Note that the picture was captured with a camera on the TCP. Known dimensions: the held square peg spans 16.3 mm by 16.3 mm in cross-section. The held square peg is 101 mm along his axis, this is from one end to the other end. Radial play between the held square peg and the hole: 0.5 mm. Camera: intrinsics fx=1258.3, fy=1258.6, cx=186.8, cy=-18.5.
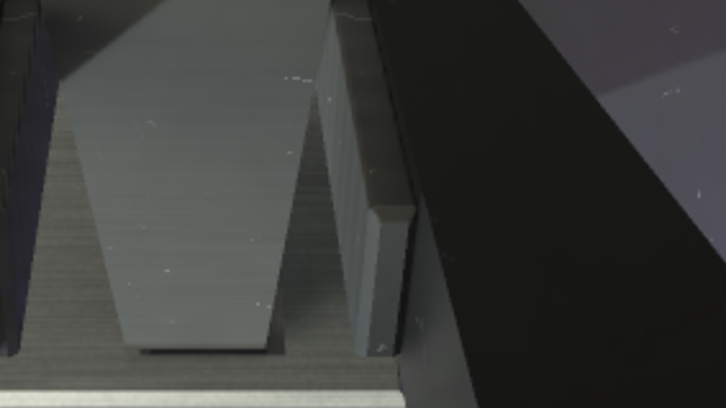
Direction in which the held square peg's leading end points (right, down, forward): [0.01, 0.48, 0.88]
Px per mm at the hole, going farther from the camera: 7.8
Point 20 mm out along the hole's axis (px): x=214, y=215
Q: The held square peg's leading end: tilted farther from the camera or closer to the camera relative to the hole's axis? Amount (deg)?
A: Farther, 7 degrees
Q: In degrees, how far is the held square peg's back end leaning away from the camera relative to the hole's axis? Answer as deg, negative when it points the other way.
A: -7
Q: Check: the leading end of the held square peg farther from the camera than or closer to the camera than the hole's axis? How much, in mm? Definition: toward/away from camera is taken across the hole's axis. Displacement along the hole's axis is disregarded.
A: Closer, 1 mm
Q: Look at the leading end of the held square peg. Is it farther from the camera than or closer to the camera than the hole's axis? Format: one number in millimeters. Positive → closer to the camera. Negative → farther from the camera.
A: 1
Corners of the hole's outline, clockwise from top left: x=142, y=220, x=279, y=220, x=285, y=354, x=140, y=355
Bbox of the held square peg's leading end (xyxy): [126, 214, 265, 349]
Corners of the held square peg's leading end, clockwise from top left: x=129, y=215, x=261, y=214, x=265, y=348, x=126, y=349
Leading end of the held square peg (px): x=195, y=280
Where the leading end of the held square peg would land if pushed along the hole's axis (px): x=195, y=289
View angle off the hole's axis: 22 degrees
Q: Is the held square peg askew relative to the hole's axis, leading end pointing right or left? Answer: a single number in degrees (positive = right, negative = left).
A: 0
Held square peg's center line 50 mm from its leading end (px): x=191, y=121
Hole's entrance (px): x=212, y=285
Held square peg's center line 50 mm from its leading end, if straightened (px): x=195, y=60
